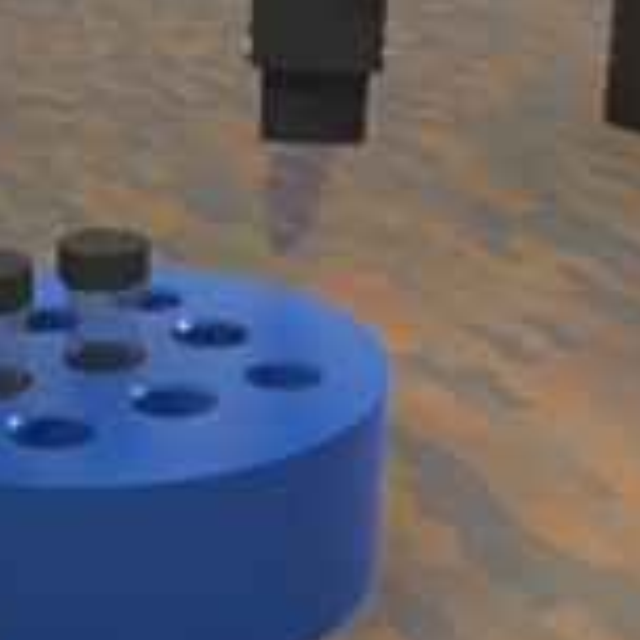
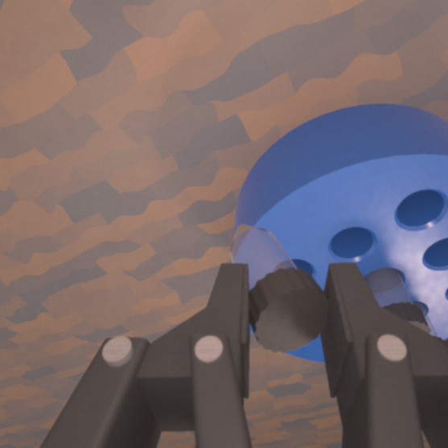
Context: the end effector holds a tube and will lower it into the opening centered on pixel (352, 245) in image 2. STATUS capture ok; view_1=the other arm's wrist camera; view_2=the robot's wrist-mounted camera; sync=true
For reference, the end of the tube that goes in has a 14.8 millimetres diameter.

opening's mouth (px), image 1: (210, 332)
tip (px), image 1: (279, 250)
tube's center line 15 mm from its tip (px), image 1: (292, 198)
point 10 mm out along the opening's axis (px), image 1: (211, 288)
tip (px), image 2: (242, 228)
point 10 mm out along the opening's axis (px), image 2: (359, 265)
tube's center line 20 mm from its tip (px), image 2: (260, 262)
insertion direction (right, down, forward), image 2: [0.00, -0.62, 0.79]
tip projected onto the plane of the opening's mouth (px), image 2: (242, 217)
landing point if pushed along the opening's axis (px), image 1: (278, 275)

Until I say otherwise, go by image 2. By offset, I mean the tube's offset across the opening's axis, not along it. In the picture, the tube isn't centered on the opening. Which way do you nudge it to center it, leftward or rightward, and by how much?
Rightward, 37 mm

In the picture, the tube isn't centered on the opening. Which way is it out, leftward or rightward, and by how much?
Leftward, 37 mm

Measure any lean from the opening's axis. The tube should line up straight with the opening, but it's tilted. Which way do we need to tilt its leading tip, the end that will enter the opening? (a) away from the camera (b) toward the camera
b

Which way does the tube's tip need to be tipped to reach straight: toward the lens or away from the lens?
Toward the lens, by 7.1°.

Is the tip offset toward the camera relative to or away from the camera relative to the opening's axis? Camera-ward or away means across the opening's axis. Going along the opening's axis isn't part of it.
toward

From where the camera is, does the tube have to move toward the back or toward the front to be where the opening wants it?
back

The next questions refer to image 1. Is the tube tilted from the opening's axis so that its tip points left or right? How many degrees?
9.6° left

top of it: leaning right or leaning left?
right
